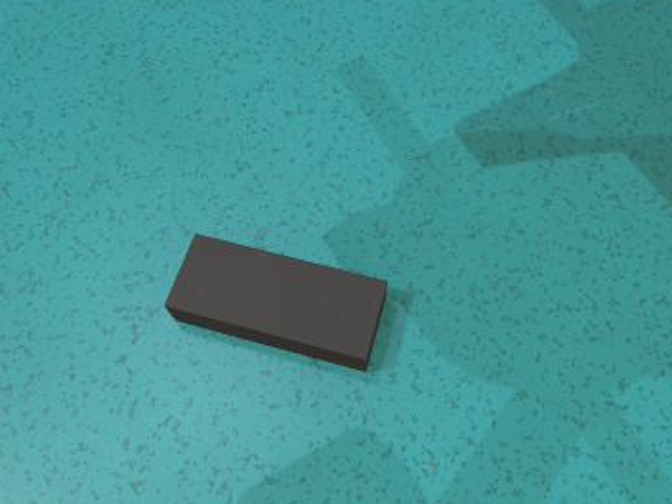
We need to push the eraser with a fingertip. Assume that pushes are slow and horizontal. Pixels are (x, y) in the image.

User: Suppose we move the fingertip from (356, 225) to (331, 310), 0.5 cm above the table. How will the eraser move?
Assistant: It slides, and turns clockwise by about 30° (seen from above).
